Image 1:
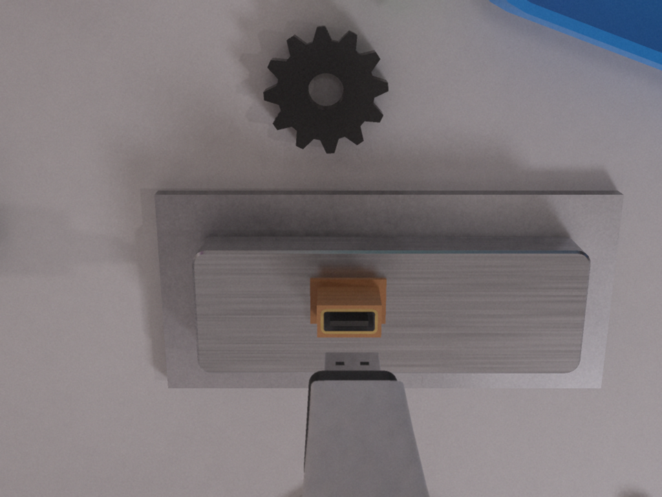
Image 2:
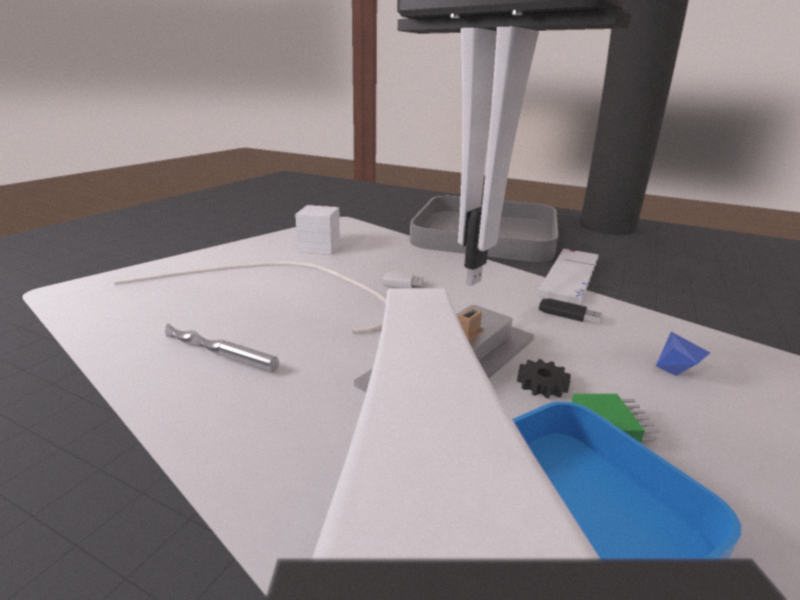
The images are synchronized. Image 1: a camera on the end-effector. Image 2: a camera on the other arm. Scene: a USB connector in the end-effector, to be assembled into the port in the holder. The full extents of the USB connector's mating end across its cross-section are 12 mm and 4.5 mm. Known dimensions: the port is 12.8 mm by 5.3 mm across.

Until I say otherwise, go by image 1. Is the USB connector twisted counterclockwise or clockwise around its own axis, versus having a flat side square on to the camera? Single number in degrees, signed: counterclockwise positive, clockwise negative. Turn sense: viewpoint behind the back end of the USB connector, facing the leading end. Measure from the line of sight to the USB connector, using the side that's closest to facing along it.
-3

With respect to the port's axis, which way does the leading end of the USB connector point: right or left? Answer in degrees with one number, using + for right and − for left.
0
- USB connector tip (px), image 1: [351, 361]
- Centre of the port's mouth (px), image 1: [349, 321]
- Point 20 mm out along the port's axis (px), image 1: [351, 356]
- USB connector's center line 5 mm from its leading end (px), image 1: [352, 371]
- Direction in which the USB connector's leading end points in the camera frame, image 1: [0.00, -0.30, 0.95]
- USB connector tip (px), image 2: [473, 282]
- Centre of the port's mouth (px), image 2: [470, 313]
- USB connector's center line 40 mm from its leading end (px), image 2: [480, 221]
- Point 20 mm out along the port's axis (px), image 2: [473, 285]
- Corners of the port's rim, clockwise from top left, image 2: [461, 315], [471, 309], [478, 311], [468, 318]
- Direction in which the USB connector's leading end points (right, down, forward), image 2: [-0.03, 0.90, 0.43]
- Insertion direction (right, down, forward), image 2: [-0.03, 0.90, 0.43]
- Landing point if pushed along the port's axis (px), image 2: [470, 313]
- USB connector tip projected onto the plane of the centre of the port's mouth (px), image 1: [349, 321]
